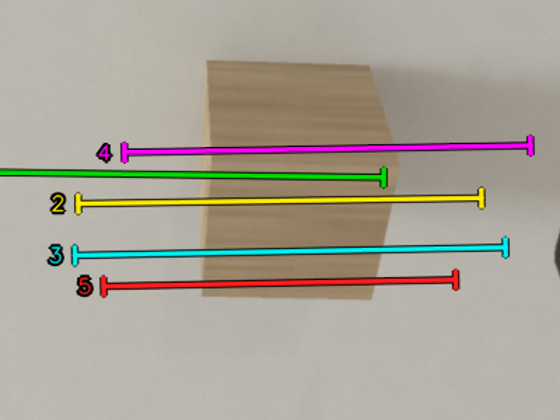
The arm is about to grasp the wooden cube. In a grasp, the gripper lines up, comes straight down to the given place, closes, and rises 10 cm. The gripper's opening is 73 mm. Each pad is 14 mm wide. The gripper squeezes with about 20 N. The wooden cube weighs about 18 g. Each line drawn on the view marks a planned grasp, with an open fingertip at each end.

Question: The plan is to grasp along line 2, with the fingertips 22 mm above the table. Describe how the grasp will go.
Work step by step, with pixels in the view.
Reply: Open fingertips: [78, 203] and [481, 198]
Way in: clear.
The fingers overlap it by 9 mm from their tips.
Width at the pads: 31 mm
Once gripped, the pads press on it head-on.
Weight: about 18 g
Center of mass: [287, 178], 0 mm horizontally from the middle of where it's gripped
The pads can hold that.
Answer: It's held firmly, and lifts cleanly.
